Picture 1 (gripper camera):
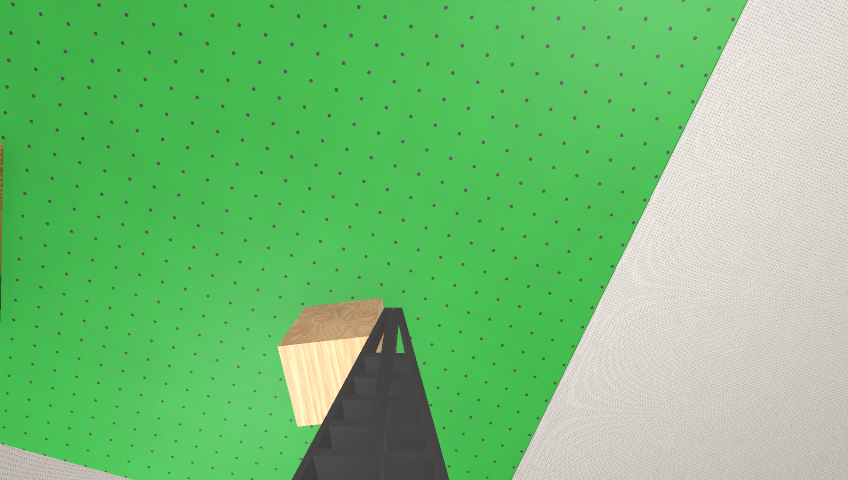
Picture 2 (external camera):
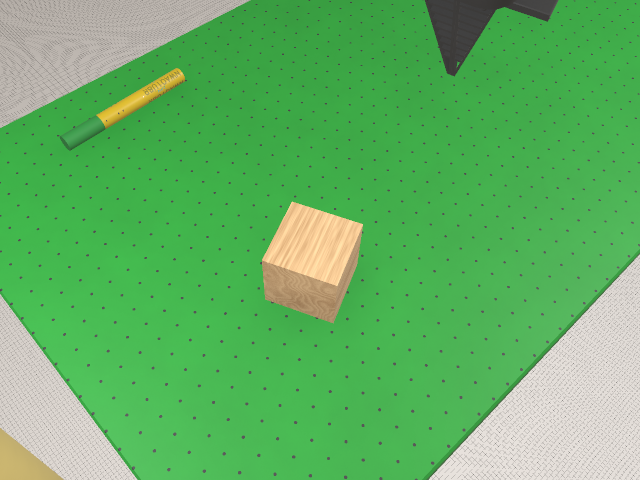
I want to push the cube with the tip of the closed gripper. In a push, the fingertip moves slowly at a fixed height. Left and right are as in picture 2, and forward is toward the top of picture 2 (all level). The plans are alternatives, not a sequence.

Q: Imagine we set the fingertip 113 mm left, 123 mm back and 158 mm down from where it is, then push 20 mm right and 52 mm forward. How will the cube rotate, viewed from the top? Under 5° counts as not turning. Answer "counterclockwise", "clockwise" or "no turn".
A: no turn

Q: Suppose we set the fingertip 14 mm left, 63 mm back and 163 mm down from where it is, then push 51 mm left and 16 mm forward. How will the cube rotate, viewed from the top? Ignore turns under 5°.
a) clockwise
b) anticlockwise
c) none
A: b

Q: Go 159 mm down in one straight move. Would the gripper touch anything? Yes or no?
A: No

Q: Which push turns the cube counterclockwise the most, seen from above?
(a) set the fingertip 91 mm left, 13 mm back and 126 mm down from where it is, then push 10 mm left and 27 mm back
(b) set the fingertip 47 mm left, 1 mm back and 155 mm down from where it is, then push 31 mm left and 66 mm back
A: (a)
